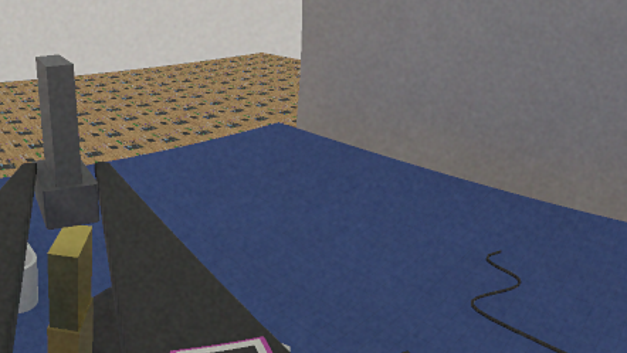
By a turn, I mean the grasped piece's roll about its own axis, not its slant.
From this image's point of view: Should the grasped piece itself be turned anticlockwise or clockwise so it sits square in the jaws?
Clockwise
